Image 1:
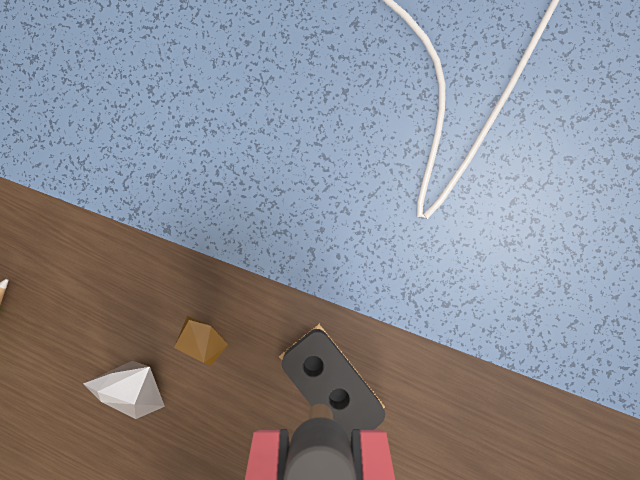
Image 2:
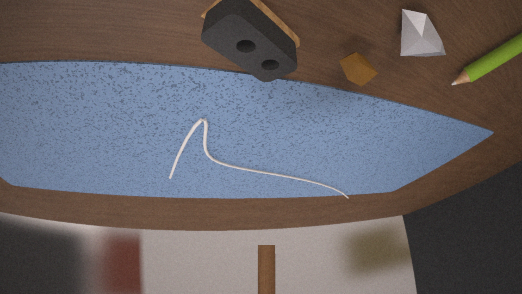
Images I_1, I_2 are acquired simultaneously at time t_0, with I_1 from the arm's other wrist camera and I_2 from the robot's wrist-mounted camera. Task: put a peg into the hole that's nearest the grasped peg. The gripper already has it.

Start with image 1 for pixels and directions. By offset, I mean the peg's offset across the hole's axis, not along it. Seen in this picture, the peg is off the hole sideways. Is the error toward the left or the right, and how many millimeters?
Toward the right, 1 mm
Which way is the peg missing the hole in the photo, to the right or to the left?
It's missing it to the right.
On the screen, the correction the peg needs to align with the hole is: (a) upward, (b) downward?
(b) downward
